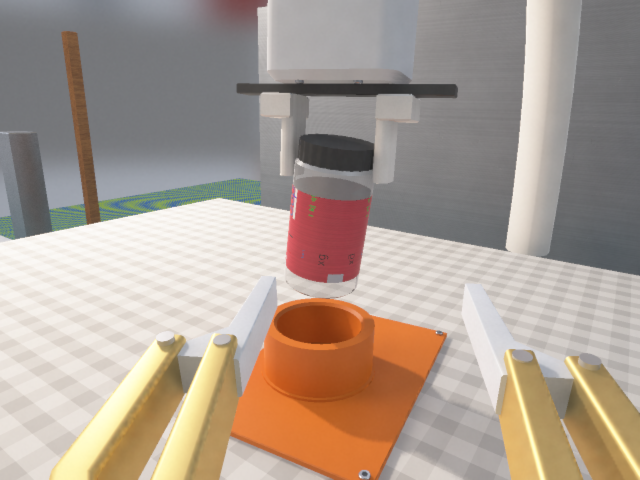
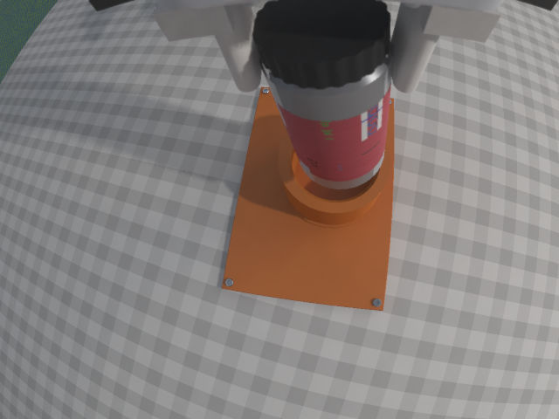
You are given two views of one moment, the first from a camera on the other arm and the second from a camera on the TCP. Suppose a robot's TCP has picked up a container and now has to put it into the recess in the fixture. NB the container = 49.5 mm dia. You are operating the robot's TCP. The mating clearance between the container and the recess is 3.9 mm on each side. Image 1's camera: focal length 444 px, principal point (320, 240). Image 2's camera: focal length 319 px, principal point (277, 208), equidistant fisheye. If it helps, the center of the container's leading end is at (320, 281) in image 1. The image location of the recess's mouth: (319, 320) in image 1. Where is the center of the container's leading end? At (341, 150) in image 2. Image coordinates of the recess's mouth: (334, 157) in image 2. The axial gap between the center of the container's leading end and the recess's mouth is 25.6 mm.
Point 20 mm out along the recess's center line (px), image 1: (319, 293)
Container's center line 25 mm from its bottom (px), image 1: (324, 247)
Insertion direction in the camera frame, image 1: [-0.02, 0.96, 0.29]
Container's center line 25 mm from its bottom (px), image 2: (337, 126)
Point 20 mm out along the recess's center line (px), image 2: (336, 144)
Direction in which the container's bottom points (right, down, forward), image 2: [0.24, 0.32, 0.92]
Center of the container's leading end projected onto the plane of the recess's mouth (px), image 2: (338, 168)
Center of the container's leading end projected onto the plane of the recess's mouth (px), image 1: (319, 315)
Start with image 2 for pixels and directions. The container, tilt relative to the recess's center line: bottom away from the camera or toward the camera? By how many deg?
Toward, 2.4°
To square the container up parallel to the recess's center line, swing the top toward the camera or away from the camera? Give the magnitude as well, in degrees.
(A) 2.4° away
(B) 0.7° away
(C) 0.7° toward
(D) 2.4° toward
D
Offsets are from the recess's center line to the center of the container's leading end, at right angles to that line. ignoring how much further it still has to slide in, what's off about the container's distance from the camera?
it's too close
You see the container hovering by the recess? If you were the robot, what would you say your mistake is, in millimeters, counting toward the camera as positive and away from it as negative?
+6.8 mm
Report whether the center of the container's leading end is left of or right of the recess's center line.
Right
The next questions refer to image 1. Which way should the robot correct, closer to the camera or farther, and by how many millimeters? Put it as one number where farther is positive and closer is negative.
-7.6 mm
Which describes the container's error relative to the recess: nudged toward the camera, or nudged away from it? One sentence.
It's nudged away from the camera.
